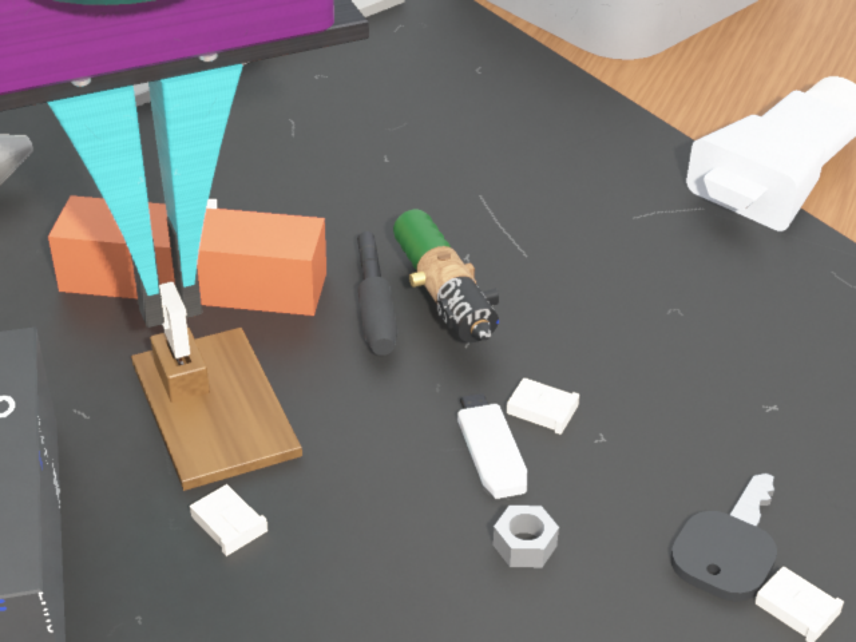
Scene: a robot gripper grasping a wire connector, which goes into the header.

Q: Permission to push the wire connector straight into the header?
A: Yes. It's lined up and straight, so guide it straight in.
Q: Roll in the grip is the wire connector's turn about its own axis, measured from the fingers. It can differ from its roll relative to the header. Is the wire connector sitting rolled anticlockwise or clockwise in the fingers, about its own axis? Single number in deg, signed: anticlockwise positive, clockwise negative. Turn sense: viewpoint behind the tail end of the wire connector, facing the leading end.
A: 0
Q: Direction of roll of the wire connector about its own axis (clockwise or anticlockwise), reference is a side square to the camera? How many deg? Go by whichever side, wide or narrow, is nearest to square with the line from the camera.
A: Anticlockwise, 11 degrees
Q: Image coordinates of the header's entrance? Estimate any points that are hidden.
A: [178, 351]
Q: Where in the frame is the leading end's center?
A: [177, 344]
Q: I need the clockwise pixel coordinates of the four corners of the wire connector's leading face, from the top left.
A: [164, 333], [178, 329], [190, 355], [176, 358]
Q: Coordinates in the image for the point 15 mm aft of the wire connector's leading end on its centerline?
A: [172, 307]
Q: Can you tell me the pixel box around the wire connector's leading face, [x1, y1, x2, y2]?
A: [164, 329, 190, 358]
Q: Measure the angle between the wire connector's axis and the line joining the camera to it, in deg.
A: 49 degrees
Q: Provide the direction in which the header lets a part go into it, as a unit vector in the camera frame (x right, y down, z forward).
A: [-0.02, 0.76, 0.65]
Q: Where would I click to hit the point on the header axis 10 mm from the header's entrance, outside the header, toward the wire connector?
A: [175, 327]
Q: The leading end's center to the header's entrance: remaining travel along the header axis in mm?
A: 3.0 mm
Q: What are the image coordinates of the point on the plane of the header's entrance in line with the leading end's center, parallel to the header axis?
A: [178, 351]
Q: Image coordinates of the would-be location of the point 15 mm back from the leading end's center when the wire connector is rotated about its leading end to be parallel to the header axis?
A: [172, 307]
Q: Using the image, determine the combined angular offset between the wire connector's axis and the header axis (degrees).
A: 0 degrees
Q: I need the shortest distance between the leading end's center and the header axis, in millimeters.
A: 0.0 mm
